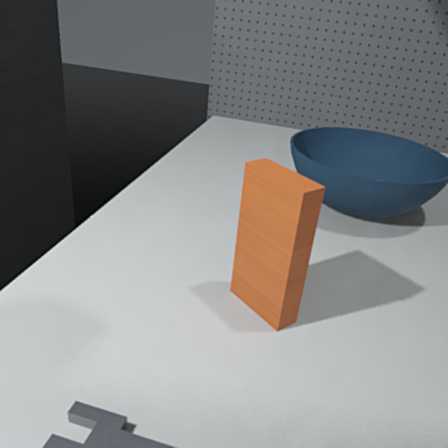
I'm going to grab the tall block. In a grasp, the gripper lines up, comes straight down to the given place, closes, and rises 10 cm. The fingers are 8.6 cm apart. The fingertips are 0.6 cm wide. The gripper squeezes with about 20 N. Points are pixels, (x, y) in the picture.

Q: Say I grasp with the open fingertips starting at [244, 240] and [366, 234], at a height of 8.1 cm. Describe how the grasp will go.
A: A finger catches its edge, and pushes it aside.
